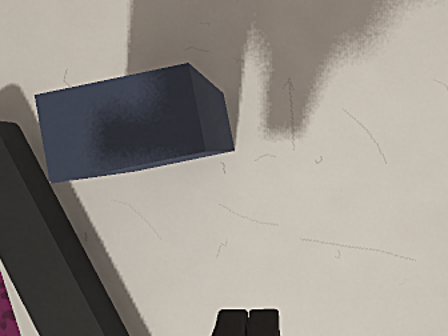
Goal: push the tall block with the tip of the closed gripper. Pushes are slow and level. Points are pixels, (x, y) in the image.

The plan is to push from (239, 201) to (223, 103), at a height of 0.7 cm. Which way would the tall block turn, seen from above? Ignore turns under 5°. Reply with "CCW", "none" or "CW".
CCW
